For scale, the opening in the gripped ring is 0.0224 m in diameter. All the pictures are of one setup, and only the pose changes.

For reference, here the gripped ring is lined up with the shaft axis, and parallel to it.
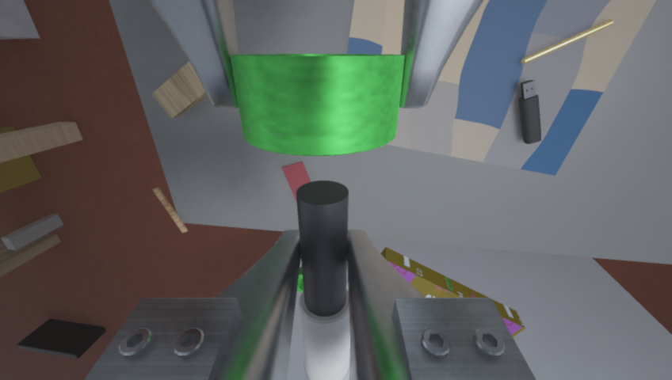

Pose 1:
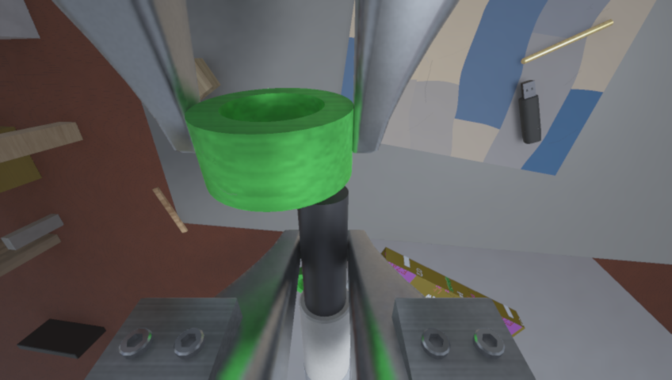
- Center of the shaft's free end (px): (322, 191)
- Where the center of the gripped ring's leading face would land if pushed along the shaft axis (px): (284, 193)

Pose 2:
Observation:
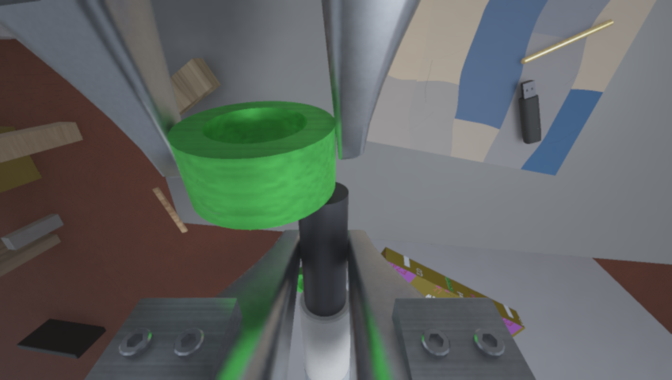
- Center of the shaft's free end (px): (322, 191)
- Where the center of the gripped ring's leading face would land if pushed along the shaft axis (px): (268, 194)

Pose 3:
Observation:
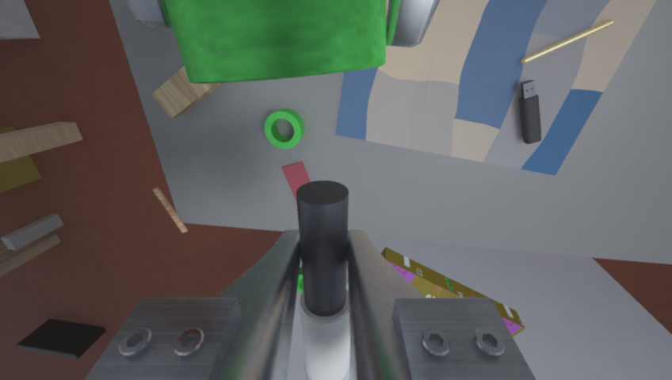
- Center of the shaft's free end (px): (322, 191)
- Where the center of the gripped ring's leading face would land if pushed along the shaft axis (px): (300, 206)

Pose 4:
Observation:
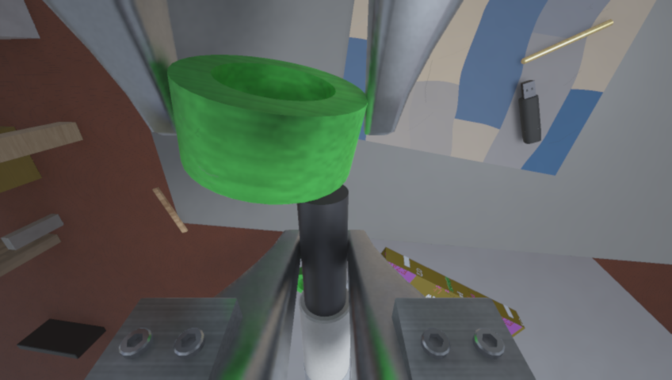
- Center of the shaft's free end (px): (322, 191)
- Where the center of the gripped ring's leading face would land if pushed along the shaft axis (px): (277, 204)

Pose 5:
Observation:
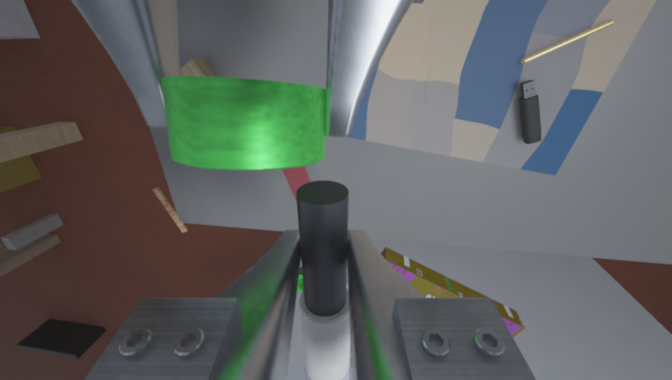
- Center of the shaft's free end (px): (322, 191)
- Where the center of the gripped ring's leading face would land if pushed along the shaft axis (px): (259, 191)

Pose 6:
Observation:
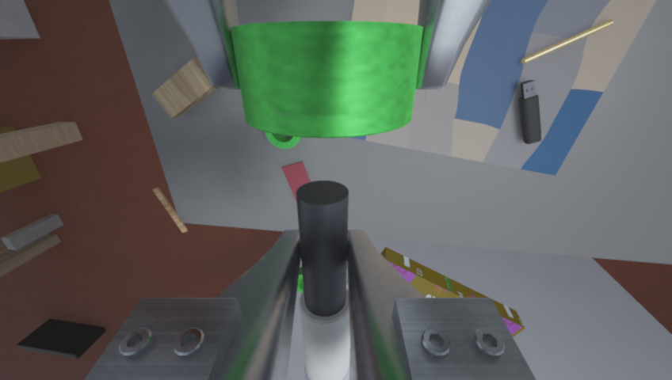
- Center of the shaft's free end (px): (322, 191)
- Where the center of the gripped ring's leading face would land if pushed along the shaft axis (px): (330, 197)

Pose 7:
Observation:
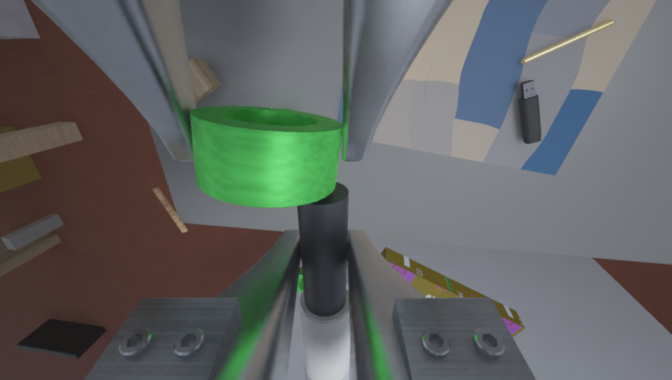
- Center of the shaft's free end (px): (322, 191)
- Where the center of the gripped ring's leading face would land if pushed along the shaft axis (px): (271, 188)
